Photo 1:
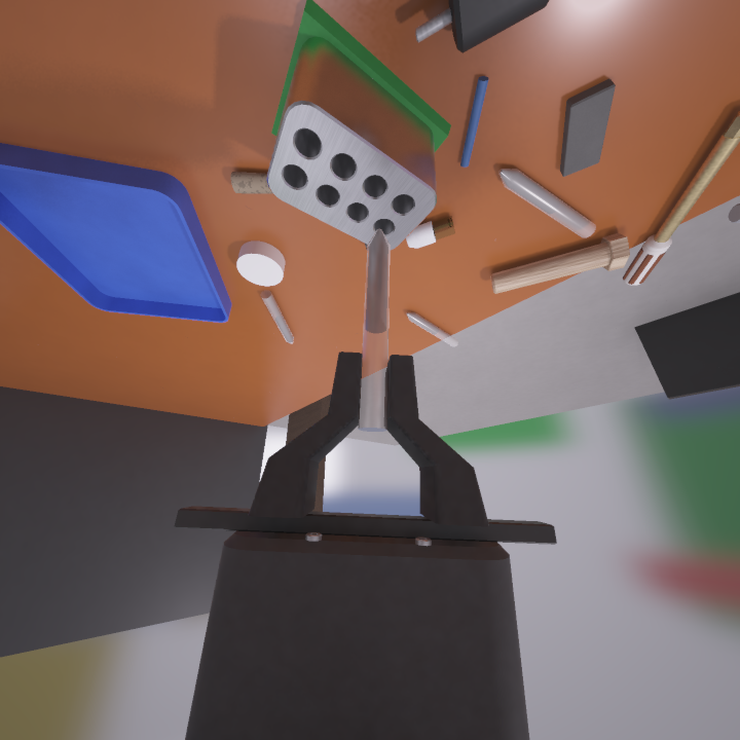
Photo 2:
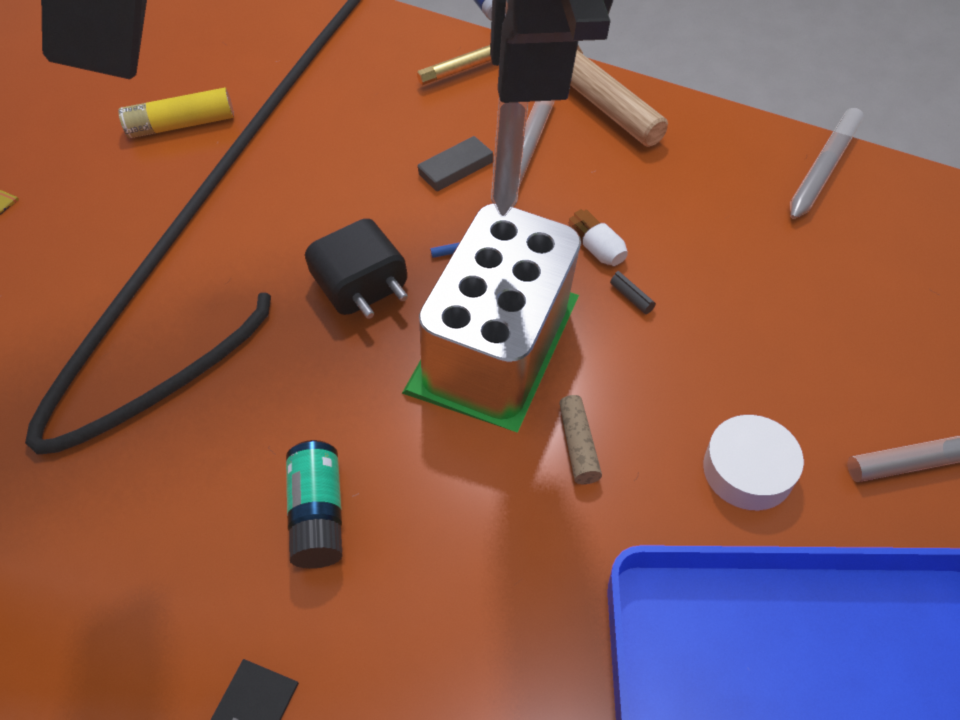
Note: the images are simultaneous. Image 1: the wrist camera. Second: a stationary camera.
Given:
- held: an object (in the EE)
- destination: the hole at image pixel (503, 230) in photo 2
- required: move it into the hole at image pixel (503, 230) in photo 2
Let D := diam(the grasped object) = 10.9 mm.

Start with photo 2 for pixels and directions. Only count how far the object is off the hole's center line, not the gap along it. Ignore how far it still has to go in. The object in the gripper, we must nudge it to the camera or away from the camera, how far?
Away from the camera, 13 mm.
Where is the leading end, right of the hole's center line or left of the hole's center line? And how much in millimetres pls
left, 1 mm
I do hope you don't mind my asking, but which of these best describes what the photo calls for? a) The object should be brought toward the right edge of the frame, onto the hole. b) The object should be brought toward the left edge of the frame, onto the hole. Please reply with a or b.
a
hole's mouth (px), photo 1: (403, 205)
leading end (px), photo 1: (379, 231)
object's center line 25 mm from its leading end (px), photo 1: (377, 272)
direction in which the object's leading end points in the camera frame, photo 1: [0.04, -0.94, 0.34]
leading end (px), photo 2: (502, 215)
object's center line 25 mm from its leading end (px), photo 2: (506, 170)
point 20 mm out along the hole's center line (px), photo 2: (506, 198)
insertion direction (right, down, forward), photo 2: [-0.04, 0.55, 0.83]
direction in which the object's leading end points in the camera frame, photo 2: [-0.04, 0.56, 0.83]
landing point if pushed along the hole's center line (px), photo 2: (499, 251)
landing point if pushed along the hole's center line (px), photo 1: (380, 197)
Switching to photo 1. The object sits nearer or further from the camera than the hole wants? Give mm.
Nearer, 5 mm.
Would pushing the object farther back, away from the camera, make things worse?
No
